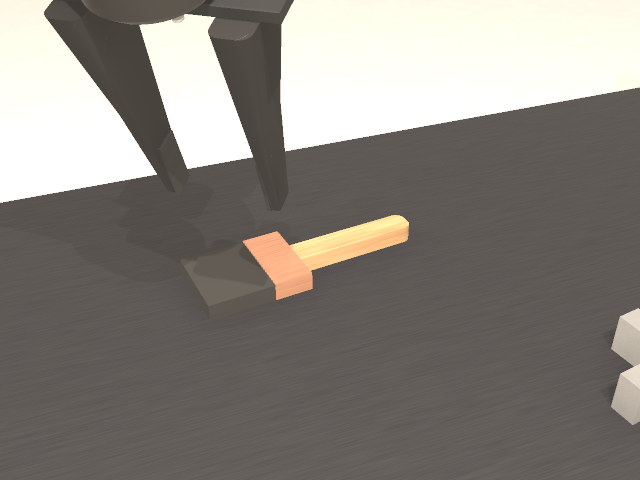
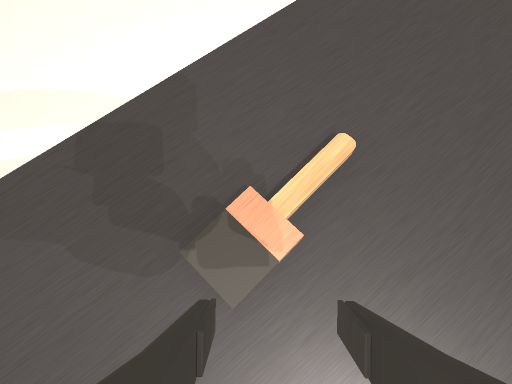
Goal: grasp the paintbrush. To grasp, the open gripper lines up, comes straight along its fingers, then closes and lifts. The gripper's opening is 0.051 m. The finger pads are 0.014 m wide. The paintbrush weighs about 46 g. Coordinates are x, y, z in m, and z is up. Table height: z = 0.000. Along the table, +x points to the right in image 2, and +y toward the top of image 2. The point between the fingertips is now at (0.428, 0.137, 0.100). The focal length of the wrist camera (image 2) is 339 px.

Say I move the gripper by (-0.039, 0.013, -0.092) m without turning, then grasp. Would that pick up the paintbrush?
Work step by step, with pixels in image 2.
Open fingertips: (172, 298) and (246, 299)
Their height above the table: 0.008 m
Way in: a finger hits the paintbrush at (247, 294).
Answer: No.

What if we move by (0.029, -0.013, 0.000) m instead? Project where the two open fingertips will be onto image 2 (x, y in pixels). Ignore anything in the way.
(286, 350) and (412, 351)

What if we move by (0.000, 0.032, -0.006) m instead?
(220, 242) and (327, 244)

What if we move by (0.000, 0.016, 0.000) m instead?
(217, 277) and (333, 278)

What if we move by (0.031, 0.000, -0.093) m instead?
(275, 318) and (351, 319)
